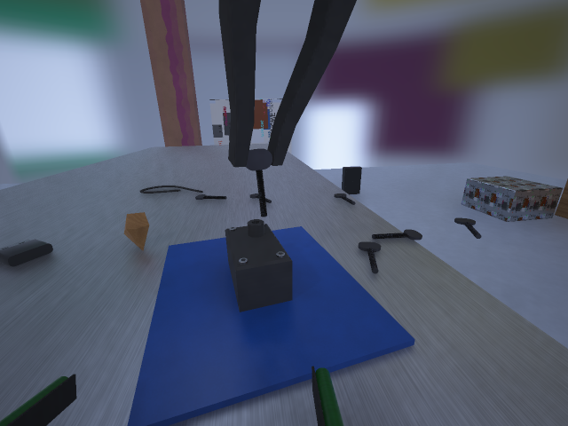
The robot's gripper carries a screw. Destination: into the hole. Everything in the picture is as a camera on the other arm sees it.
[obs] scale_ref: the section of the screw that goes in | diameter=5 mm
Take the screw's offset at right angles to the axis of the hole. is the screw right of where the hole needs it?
yes
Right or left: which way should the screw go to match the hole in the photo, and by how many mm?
Left, 6.3 mm
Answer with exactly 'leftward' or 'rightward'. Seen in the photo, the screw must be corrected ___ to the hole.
leftward
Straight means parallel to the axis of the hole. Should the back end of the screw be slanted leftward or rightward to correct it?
It should be slanted rightward.
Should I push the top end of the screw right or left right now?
Right
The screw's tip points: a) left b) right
b
